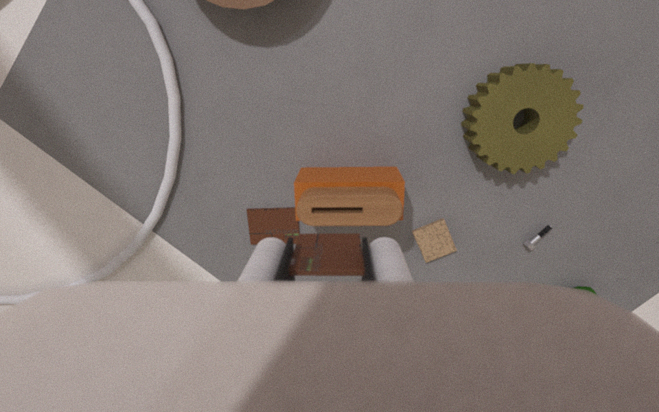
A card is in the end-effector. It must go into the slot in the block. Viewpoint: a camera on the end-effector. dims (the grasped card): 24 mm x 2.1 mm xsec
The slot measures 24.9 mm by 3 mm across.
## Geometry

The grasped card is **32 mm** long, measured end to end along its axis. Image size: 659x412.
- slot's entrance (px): (337, 210)
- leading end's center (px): (329, 235)
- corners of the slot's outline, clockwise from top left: (311, 207), (362, 207), (362, 213), (311, 213)
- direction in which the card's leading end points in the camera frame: [0.03, -0.29, 0.96]
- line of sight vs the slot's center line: 20 degrees
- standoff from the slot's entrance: 35.6 mm
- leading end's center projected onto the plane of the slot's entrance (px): (332, 205)

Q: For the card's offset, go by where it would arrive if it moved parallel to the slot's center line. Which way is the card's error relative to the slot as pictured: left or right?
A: Left

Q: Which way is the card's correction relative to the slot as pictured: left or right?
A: Right

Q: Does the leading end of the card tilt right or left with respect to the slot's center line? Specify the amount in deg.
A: 1 degree left

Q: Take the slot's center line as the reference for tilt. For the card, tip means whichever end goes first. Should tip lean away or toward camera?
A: toward

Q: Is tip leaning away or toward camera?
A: away

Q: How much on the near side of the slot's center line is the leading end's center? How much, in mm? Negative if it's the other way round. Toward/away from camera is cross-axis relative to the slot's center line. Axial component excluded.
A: 2.2

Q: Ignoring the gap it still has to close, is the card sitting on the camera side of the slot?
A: Yes
